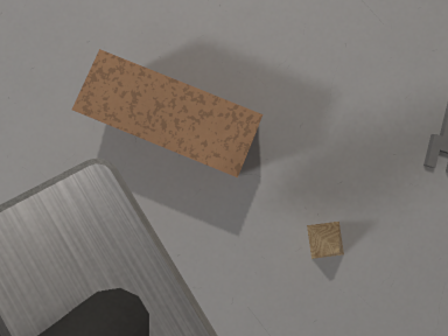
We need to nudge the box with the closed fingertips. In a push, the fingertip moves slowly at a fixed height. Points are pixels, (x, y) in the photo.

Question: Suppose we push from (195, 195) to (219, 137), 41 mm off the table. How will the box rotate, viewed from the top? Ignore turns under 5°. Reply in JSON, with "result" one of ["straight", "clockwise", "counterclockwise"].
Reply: {"result": "counterclockwise"}
